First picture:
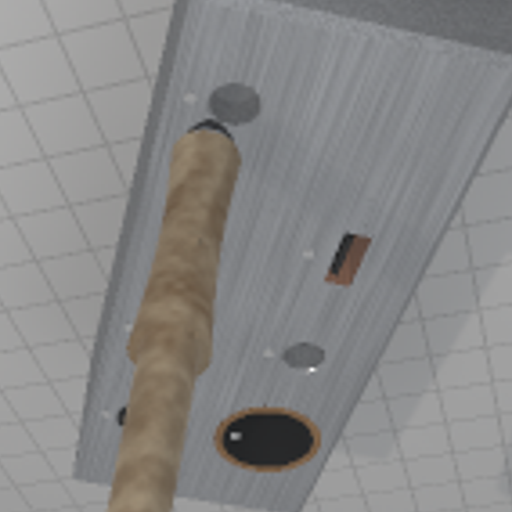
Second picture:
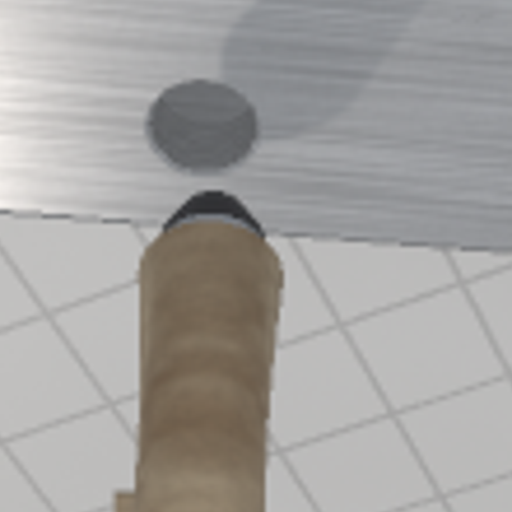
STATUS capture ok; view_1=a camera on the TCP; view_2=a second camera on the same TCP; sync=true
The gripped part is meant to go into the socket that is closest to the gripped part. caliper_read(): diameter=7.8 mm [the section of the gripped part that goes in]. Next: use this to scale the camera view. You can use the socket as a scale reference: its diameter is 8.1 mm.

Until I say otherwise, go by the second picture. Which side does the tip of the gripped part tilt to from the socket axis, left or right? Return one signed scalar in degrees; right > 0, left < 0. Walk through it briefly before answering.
Tip at (214, 215)
20 mm back along its center line: (204, 407)
If it were straight, that would be at (199, 391)
The difference has a component of 6.1 px right
At about 14.68 px/mm, that's 6.1 / 14.68 = 0.4 mm
Its rear end leans asin(0.4 / 20) = 1° that way, so its tip points left
So: -1
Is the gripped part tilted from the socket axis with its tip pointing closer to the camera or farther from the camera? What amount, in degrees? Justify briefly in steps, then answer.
Tip at (214, 215)
20 mm back along its center line: (204, 407)
If it were straight, that would be at (199, 391)
The difference has a component of 16.2 px farther from the camera
At about 10.95 px/mm, that's 16.2 / 10.95 = 1.5 mm
Its rear end leans asin(1.5 / 20) = 4° that way, so its tip points closer to the camera
So: 4 degrees closer
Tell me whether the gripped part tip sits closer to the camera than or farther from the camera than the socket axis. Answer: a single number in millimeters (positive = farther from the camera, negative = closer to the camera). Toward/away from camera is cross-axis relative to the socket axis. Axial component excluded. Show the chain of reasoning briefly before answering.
The second picture: tip at (214, 215), socket at (202, 129)
The first picture: tip at (211, 131), socket at (234, 106)
Let g be the gap along the axis, d the offset away from the second picture's camera, and s the offset to the right in the second picture
s ≈ 1.4 mm
In the second picture it looks 6.2 mm out along the axis: 0.57 g + 0.82 d - 0.01 s = 6.2
In the first picture it looks 4.1 mm out along the axis: 0.58 g - 0.19 d + 0.79 s = 4.1
Solving: g = 6.2 mm, d = 3.2 mm
So: 3.2
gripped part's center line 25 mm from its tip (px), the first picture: (190, 241)
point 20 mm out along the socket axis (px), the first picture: (231, 187)
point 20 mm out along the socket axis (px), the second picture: (187, 295)
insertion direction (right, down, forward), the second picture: [-0.01, -0.71, 0.71]
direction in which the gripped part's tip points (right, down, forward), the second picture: [-0.02, -0.76, 0.65]
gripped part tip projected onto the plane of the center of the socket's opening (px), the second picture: (218, 167)
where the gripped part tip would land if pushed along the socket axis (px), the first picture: (212, 108)
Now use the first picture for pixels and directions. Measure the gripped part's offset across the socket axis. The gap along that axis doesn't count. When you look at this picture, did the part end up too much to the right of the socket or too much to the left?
left
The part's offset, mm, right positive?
-3.5 mm
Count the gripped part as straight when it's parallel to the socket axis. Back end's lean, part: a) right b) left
b
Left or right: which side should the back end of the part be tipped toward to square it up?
Right
